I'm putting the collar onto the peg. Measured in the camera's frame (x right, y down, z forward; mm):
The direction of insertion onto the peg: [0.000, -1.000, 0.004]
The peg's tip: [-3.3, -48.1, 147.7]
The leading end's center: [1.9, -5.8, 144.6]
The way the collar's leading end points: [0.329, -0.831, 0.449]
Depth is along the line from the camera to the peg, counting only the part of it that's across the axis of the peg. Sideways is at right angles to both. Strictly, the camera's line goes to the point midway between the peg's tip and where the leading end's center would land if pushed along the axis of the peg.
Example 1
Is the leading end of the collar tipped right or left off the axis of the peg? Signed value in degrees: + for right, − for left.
+19
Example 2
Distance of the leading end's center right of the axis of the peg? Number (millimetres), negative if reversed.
+5.2
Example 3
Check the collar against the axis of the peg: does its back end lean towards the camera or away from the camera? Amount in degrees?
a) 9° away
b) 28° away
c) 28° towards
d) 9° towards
c
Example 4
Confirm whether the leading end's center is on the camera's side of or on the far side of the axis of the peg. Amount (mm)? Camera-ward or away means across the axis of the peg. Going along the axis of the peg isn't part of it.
camera's side, 2.9 mm
